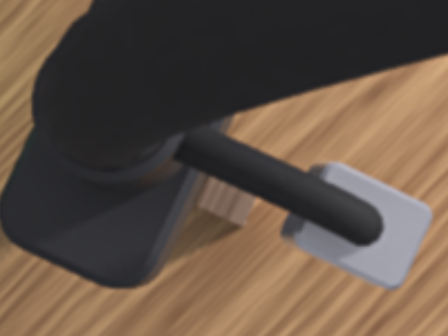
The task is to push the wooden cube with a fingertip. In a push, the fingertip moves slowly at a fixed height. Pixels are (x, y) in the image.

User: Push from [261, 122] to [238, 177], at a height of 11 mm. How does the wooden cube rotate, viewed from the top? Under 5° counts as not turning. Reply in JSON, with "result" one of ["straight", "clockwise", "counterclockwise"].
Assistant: {"result": "straight"}
